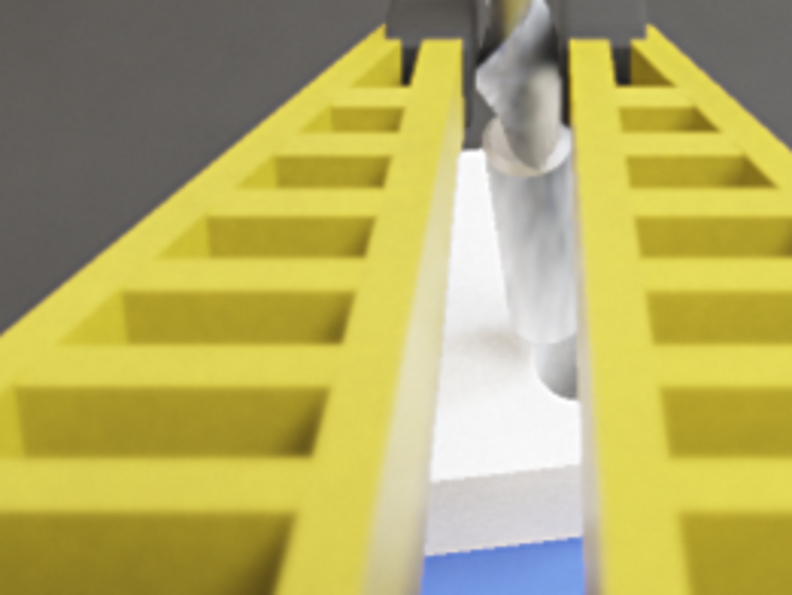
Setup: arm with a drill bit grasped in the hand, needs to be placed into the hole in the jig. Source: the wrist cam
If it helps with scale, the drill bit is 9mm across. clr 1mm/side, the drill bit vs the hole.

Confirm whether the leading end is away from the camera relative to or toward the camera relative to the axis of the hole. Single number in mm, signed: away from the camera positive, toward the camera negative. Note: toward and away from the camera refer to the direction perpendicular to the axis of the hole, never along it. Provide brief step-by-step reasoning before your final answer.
Leading end at (546, 313), hole at (579, 357)
Gap along the axis ≈ 7.0 mm
Pushed straight in, it lands at (547, 342)
Its miss has a component of 14.9 px away from the camera
Scale that way ≈ 7.47 px/mm
Offset = 14.9 / 7.47 = 2.0 mm
So: 2.0
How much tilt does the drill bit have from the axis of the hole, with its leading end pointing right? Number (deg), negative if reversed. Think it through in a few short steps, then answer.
Leading end at (546, 313)
50 mm back along its center line: (514, 38)
If it were straight, that would be at (541, 37)
The difference has a component of 27.2 px left
At about 10.84 px/mm, that's 27.2 / 10.84 = 2.5 mm
Its top leans asin(2.5 / 50) = 3° that way, so its leading end points right
So: 3
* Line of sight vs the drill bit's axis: 30°
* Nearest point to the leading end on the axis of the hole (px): (579, 328)
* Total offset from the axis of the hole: 4.3 mm
